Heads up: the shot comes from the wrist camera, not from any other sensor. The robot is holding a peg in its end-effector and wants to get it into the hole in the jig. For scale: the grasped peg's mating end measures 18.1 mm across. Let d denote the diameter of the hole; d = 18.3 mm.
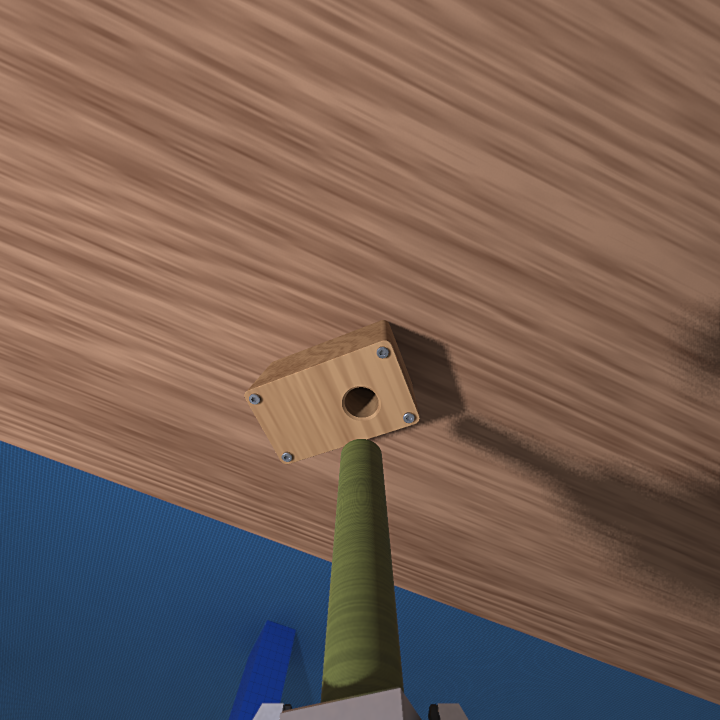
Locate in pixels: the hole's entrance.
[361, 403]

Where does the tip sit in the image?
[361, 455]

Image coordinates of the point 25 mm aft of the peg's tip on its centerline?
[361, 500]

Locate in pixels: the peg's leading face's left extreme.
[340, 454]

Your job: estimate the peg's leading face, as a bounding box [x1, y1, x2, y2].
[340, 438, 381, 472]

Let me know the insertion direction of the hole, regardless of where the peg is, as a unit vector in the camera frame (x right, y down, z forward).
[0.06, -0.34, 0.94]

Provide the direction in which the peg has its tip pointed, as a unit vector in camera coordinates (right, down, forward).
[0.00, -0.39, 0.92]

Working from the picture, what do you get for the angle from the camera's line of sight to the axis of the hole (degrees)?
28

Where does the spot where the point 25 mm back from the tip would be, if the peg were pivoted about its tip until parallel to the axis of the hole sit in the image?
[357, 497]

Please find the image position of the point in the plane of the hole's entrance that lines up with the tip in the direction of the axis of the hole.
[364, 415]

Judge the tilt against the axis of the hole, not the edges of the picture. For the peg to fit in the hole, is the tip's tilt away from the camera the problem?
No

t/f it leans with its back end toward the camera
false

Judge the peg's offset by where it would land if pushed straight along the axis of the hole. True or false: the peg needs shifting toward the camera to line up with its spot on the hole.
True

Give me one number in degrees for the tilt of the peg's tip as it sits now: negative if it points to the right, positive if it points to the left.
+3°

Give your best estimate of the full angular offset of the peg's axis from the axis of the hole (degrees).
4
